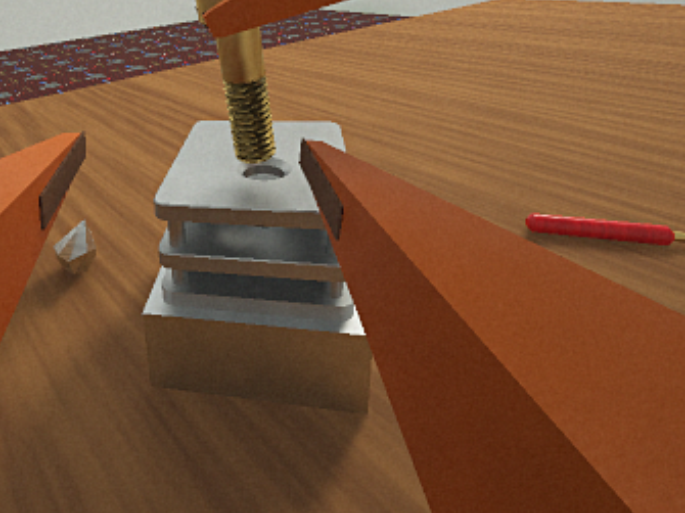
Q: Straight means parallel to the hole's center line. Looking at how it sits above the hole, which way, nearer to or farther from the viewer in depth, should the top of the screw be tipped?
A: Away from the viewer
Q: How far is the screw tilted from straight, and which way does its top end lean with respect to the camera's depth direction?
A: 4 degrees, top end toward the camera
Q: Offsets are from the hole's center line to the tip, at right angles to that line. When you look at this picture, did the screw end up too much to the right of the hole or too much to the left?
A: left
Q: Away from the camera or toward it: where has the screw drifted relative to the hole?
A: Toward it
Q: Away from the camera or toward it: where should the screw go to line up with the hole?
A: Away from it
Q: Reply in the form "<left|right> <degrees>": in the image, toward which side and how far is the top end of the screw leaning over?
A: left 6
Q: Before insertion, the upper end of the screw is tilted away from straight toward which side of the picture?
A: Left
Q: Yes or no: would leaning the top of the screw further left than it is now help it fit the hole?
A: no
